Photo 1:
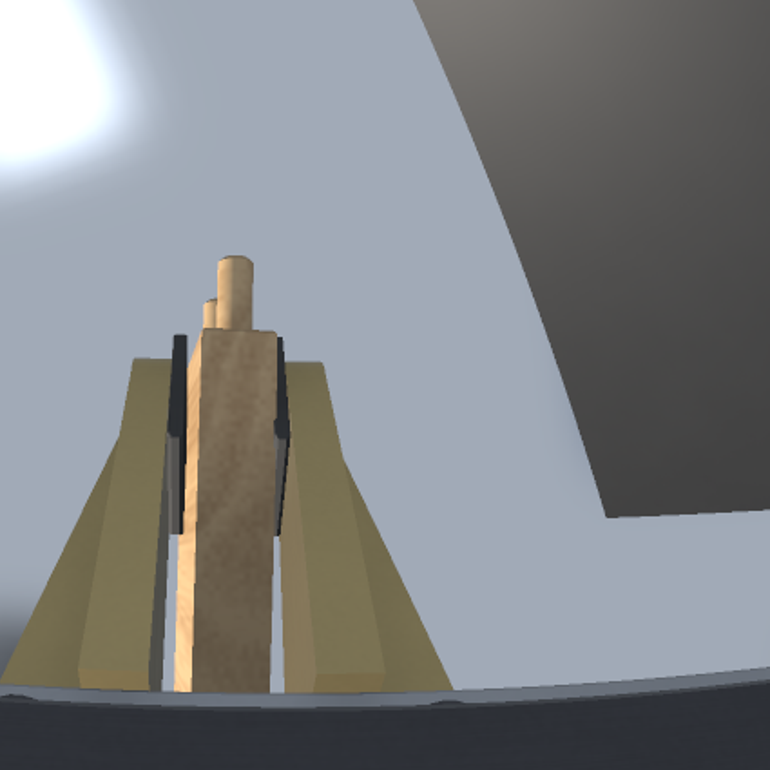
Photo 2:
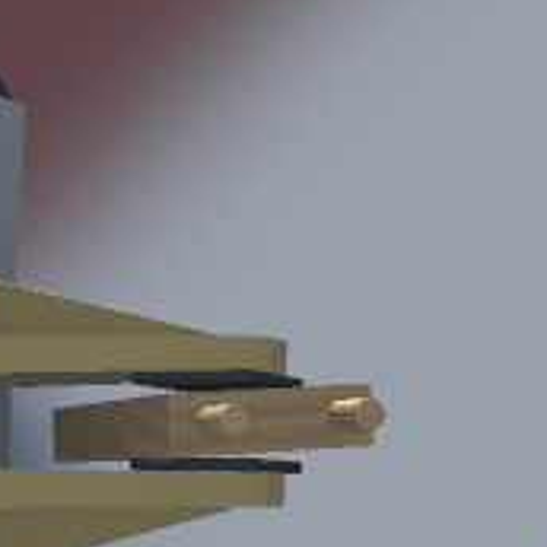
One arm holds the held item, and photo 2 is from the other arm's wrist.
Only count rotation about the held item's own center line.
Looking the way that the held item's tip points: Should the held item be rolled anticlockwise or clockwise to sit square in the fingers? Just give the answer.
Anticlockwise
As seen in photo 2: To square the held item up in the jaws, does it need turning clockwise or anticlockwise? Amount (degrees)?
Clockwise, 5°
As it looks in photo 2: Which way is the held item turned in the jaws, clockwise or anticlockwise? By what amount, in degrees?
Anticlockwise, 5°
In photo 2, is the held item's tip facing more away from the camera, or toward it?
Toward
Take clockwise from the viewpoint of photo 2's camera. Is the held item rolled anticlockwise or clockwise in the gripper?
Anticlockwise
